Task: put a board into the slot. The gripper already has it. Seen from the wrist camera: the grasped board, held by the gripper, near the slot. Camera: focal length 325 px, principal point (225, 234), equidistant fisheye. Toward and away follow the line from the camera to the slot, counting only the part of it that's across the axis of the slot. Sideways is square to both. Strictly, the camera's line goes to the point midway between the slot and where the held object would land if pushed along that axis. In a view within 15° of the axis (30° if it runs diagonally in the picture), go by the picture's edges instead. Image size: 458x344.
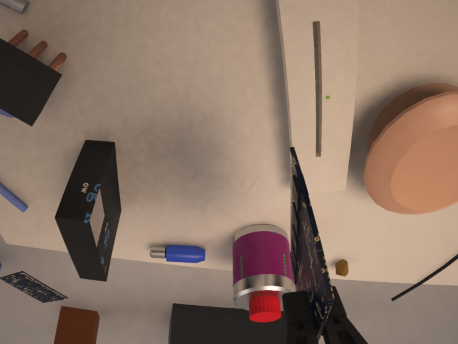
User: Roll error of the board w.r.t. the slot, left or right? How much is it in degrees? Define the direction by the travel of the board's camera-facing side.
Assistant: 2 degrees right
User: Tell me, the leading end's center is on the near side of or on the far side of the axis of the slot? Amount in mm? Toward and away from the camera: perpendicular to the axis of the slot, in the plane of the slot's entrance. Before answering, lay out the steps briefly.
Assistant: Leading end at (292, 213), slot at (318, 97)
Gap along the axis ≈ 45.1 mm
Pushed straight in, it lands at (280, 145)
Its miss has a component of 36.6 px to the far side
Scale that way ≈ 1.59 px/mm
Offset = 36.6 / 1.59 = 23.0 mm
So: 23.0 mm to the far side
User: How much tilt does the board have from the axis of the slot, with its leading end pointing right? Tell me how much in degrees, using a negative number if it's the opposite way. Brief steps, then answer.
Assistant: Leading end at (292, 213)
50 mm back along its center line: (314, 325)
If it were straight, that would be at (306, 326)
The difference has a component of 7.8 px right
At about 2.8 px/mm, that's 7.8 / 2.8 = 2.8 mm
Its back end leans asin(2.8 / 50) = 3° that way, so its leading end points left
So: -3
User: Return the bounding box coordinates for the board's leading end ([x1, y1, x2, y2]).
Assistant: [289, 149, 293, 256]
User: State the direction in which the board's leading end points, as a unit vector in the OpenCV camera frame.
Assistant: [-0.06, -0.82, 0.57]
